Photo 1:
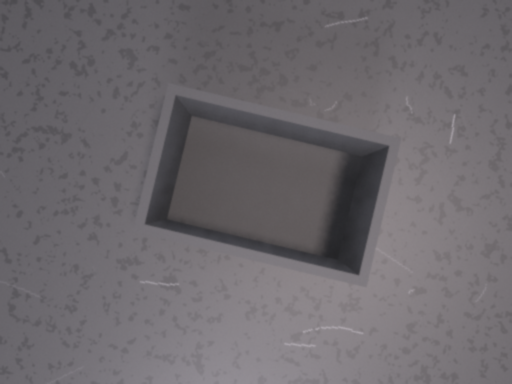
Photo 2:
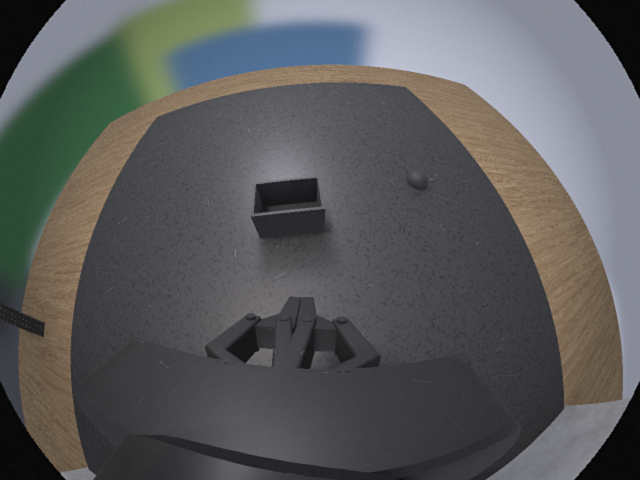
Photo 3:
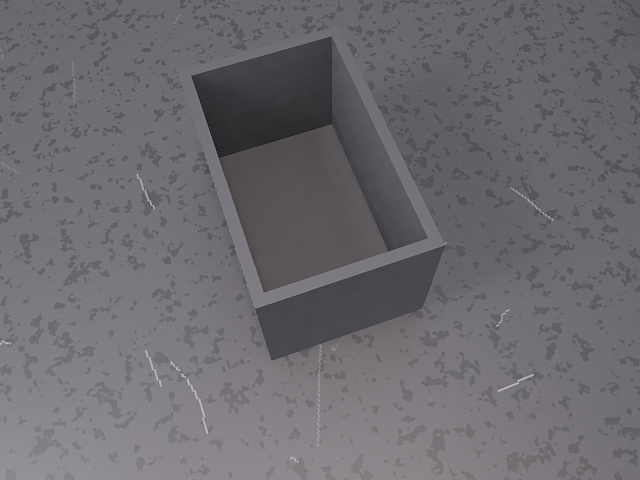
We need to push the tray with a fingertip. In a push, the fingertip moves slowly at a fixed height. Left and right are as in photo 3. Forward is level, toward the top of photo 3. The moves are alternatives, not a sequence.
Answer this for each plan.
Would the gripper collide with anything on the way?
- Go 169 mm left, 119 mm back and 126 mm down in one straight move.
Yes.
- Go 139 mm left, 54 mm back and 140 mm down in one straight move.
Yes.
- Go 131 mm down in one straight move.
No.
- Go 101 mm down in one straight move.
No.
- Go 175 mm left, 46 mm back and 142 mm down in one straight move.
Yes.
